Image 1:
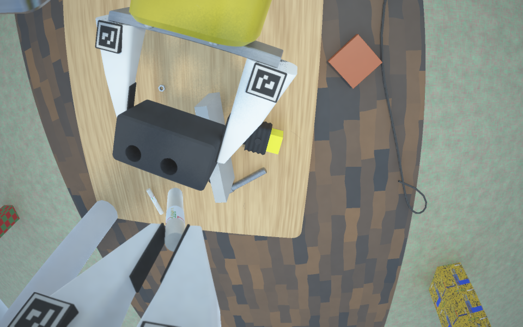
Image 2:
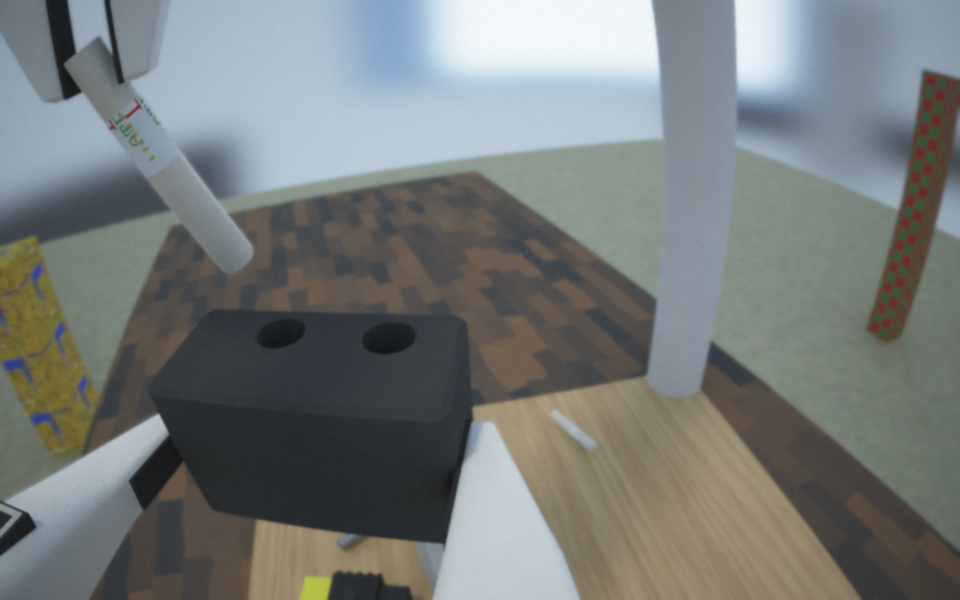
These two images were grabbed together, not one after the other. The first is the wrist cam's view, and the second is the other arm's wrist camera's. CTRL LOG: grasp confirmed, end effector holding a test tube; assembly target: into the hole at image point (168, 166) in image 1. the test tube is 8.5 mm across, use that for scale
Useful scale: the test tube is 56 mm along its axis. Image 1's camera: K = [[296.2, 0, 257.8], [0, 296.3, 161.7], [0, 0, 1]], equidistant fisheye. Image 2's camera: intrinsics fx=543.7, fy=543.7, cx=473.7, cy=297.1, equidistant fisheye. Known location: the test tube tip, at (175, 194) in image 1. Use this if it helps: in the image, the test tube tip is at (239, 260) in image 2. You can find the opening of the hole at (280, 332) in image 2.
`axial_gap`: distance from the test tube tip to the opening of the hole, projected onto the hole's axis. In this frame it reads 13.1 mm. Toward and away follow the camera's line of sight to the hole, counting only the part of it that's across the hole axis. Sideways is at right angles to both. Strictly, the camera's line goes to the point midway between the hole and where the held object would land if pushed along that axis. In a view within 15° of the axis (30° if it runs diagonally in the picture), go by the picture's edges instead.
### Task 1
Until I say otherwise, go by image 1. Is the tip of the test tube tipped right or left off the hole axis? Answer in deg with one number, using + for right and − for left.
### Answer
-9
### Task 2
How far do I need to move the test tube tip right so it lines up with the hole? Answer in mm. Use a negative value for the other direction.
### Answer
-12.5
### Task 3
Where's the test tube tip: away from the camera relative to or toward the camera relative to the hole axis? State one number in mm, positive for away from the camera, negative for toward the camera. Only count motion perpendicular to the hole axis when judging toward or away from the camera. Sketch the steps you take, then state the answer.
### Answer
Image 1: tip at (175, 194), hole at (168, 166)
Image 2: tip at (239, 260), hole at (280, 332)
Let g be the gap along the axis, d the offset away from image 1's camera, and s the offset to the right in image 1
s ≈ 12.5 mm
In image 1 it looks 9.5 mm out along the axis: 0.55 g + 0.83 d - 0.05 s = 9.5
In image 2 it looks 17.5 mm out along the axis: 0.85 g + 0.32 d + 0.42 s = 17.5
Solving: g = 13.1 mm, d = 3.5 mm
Answer: +3.5
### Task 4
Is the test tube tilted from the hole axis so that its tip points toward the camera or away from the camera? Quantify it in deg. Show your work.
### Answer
Tip at (175, 194)
50 mm back along its center line: (175, 235)
If it were straight, that would be at (139, 252)
The difference has a component of 28.2 px toward the camera
At about 1.6 px/mm, that's 28.2 / 1.6 = 17.6 mm
Its back end leans asin(17.6 / 50) = 21° that way, so its tip points away from the camera
Answer: 21° away
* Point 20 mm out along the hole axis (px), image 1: (155, 182)
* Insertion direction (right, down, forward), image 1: [0.09, -0.41, 0.91]
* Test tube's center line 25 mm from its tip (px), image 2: (170, 174)
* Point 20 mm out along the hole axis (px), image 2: (258, 247)
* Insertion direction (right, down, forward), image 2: [0.04, 0.85, 0.52]
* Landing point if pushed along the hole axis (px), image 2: (253, 311)
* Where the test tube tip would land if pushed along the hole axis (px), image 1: (182, 183)
